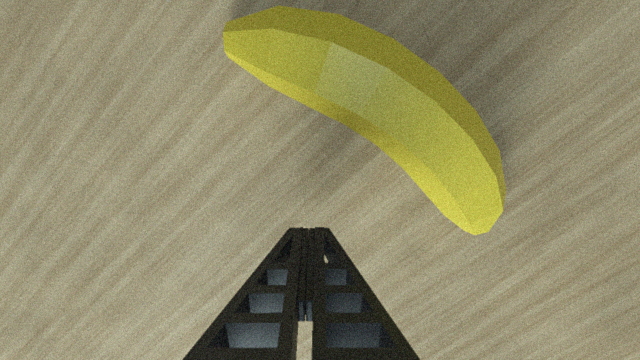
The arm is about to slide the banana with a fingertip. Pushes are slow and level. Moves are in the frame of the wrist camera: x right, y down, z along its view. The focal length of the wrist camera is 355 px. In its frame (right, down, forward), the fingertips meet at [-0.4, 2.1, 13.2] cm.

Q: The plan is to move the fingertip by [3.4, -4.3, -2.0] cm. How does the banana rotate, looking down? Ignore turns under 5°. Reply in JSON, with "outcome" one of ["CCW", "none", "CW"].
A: {"outcome": "CCW"}
